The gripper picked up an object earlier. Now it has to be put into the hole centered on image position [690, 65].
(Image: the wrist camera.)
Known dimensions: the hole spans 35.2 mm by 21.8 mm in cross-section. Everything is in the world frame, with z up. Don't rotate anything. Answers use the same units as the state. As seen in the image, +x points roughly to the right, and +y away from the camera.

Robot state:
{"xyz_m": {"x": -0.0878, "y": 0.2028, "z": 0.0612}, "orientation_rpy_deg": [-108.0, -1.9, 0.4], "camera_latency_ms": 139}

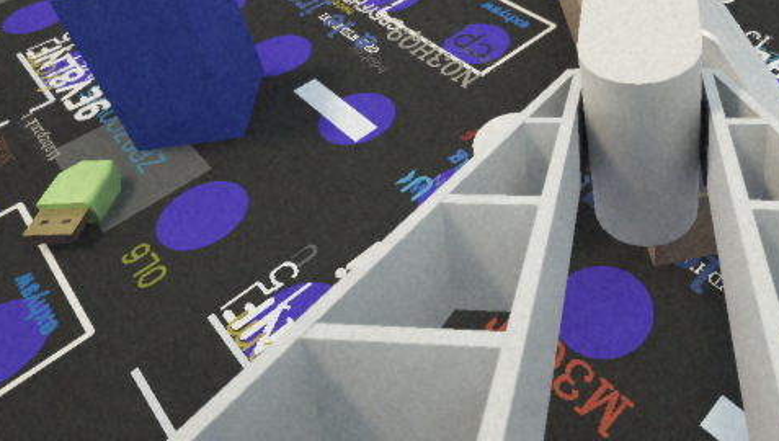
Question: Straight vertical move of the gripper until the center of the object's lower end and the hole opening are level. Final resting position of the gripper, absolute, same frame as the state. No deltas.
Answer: {"x": -0.0878, "y": 0.2028, "z": 0.0542}
